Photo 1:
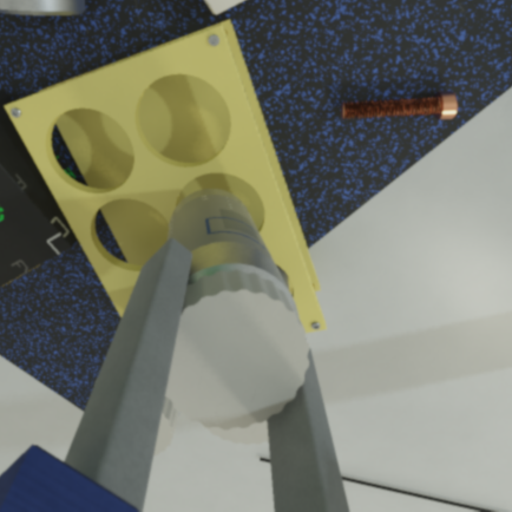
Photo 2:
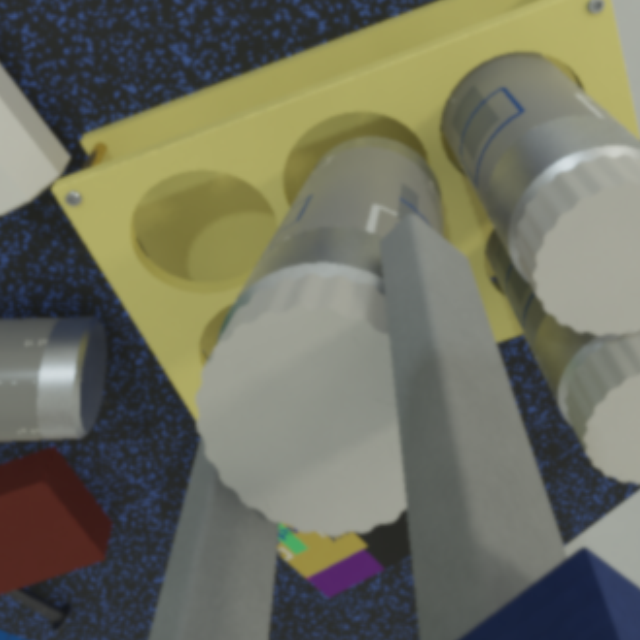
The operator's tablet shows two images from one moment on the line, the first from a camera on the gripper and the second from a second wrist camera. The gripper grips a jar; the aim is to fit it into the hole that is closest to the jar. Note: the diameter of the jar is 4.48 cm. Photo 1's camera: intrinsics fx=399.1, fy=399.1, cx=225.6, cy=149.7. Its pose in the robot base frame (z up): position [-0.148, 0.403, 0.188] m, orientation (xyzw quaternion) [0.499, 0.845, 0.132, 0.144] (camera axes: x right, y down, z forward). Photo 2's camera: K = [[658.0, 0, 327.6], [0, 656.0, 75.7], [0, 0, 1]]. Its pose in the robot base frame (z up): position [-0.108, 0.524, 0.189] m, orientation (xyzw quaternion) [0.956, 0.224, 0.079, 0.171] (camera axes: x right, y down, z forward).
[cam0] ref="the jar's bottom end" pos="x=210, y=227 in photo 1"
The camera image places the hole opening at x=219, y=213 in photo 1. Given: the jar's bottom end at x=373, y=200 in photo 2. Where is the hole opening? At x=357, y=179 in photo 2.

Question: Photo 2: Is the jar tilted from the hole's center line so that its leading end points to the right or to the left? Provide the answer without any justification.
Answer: right
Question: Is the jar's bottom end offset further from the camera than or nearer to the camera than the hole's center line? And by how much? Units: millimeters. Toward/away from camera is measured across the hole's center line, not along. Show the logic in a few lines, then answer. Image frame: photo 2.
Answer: Photo 2: leading end at x=373, y=200, hole at x=357, y=179
Photo 1: leading end at x=210, y=227, hole at x=219, y=213
Let g be the gap along the axis, d the offset away from photo 2's camera, and s the offset to the right in photo 2
s ≈ 3.7 mm
In photo 2 it looks 8.1 mm out along the axis: 0.51 g + 0.86 d - 0.01 s = 8.1
In photo 1 it looks -3.1 mm across the axis (right is positive): -0.91 d + 0.42 s = -3.1
Solving: g = 7.3 mm, d = 5.1 mm
So: 5.1 mm further
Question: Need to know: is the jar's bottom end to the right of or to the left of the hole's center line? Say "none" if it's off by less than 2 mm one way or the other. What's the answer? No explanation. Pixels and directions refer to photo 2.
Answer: right
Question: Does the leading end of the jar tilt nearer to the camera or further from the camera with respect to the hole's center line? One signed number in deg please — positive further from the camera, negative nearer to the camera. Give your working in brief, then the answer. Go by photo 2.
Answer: Leading end at x=373, y=200
50 mm back along its center line: x=356, y=267
If it were straight, that would be at x=400, y=303
The difference has a component of 39.2 px nearer to the camera
At about 3.12 px/mm, that's 39.2 / 3.12 = 12.6 mm
Its tail end leans asin(12.6 / 50) = 15° that way, so its leading end points further from the camera
So: 15
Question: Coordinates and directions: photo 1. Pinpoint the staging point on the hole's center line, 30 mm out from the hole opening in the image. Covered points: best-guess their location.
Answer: x=212, y=244
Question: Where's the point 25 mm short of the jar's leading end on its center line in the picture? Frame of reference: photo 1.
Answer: x=213, y=244
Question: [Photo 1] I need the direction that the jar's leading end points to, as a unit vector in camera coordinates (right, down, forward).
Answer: [-0.10, -0.15, 0.98]
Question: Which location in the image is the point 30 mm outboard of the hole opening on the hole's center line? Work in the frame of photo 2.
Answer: x=368, y=230
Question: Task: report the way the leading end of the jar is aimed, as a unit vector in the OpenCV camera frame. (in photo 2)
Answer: [0.16, -0.16, 0.97]
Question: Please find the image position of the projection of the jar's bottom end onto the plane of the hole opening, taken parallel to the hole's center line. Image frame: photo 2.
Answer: x=370, y=189
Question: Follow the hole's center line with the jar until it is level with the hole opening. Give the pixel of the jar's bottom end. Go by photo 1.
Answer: x=212, y=220
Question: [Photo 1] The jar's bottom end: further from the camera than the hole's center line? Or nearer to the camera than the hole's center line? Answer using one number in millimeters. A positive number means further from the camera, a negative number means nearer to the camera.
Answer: 5.5
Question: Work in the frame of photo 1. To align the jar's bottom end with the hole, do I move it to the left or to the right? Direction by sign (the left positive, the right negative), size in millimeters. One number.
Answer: -3.0
